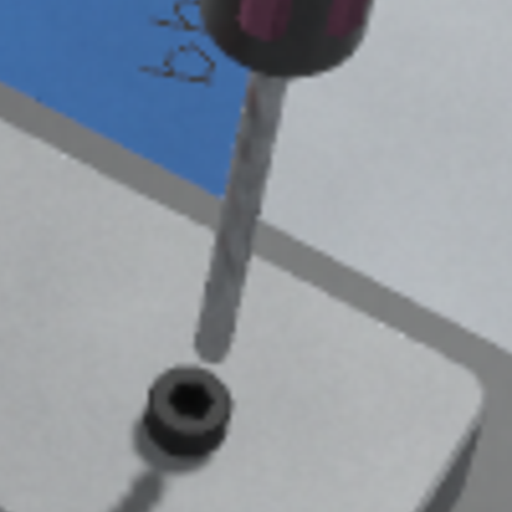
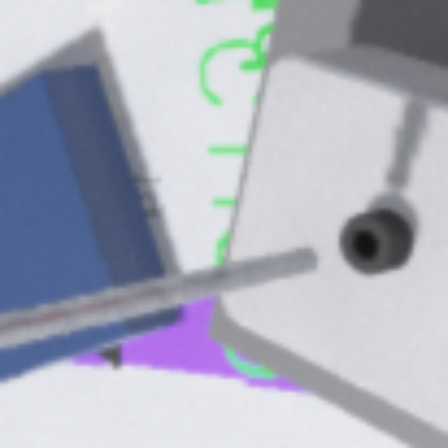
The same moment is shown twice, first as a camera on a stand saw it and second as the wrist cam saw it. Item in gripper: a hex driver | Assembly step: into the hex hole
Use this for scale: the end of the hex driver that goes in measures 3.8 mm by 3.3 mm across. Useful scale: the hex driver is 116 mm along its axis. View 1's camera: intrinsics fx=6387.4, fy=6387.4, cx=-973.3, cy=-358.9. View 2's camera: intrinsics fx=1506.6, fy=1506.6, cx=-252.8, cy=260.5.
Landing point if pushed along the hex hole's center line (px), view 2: [358, 247]
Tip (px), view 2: [308, 258]
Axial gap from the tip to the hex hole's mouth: 10 mm
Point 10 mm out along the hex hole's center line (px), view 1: [200, 351]
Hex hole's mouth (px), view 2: [364, 244]
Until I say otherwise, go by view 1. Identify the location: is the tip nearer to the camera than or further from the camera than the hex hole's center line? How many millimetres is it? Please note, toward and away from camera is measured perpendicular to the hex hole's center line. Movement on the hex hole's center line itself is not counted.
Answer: 0 mm
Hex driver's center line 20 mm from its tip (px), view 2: [203, 283]
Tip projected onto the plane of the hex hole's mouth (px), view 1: [200, 399]
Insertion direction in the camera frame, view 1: [0.04, 0.60, 0.80]
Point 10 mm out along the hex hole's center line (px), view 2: [315, 256]
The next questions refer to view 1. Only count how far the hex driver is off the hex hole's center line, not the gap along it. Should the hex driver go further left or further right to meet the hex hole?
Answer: left
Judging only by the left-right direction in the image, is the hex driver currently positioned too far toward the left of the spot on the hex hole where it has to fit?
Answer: No
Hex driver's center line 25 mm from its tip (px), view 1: [238, 222]
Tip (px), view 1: [211, 349]
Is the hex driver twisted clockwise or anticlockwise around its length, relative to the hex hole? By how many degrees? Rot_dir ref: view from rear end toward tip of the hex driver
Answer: Hard to tell from this view: probably between 16° clockwise and 21° anticlockwise. I'd look again from closer, or from another side.
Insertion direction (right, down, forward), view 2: [0.85, -0.16, 0.50]
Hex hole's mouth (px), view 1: [190, 400]
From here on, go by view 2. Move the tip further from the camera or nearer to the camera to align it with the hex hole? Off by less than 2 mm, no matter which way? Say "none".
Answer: none
